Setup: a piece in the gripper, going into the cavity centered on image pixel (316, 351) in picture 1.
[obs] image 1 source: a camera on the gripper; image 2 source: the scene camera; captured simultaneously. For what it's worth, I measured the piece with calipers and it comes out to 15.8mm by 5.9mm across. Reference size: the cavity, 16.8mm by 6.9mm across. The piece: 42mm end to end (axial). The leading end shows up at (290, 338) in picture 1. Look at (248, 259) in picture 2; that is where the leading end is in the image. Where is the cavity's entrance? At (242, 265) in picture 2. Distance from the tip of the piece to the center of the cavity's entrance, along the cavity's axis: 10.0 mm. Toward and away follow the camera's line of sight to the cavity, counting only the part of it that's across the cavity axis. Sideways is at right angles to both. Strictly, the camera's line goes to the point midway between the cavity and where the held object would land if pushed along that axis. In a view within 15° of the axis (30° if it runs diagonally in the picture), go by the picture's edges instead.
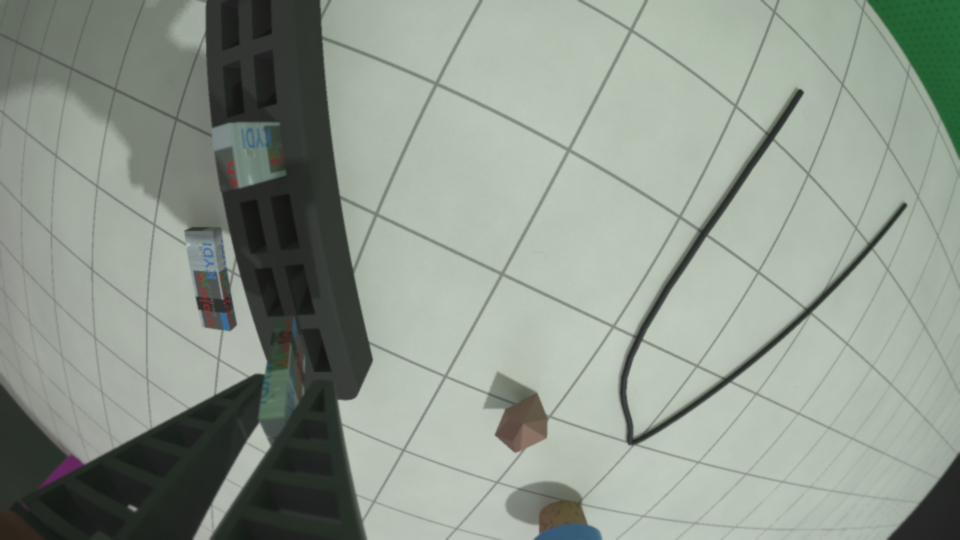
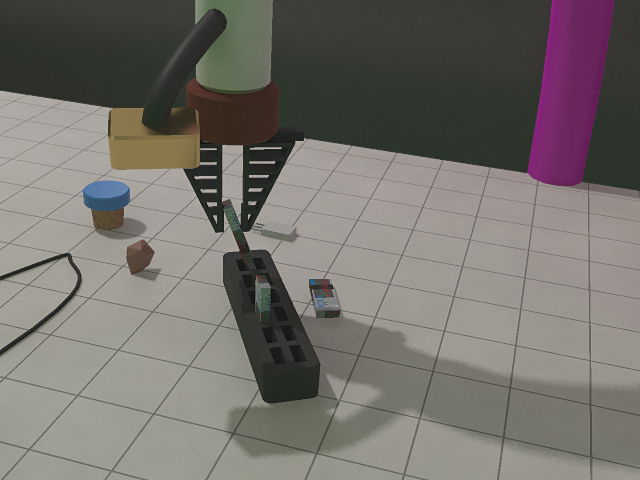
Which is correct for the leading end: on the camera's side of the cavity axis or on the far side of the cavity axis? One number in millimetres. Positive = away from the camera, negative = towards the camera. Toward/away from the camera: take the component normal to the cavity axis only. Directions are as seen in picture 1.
-5.3
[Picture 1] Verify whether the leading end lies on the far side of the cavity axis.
no
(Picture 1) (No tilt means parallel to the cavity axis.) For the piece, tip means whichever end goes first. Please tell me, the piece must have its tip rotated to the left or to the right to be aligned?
To the right.
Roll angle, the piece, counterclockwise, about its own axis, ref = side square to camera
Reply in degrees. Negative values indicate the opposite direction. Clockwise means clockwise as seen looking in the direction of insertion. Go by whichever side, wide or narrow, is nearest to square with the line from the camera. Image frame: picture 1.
19
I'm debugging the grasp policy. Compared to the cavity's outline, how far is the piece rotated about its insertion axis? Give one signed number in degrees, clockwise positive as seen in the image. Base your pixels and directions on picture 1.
5°
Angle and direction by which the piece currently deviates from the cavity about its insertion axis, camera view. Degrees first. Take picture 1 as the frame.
5° clockwise
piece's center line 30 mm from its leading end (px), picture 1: (284, 405)
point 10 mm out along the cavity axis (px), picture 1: (305, 367)
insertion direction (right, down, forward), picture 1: [0.00, -0.31, 0.95]
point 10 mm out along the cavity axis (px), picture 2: (242, 252)
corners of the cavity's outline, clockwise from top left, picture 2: (235, 259), (245, 258), (249, 270), (239, 271)
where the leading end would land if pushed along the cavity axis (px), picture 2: (248, 272)
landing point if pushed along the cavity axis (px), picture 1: (303, 323)
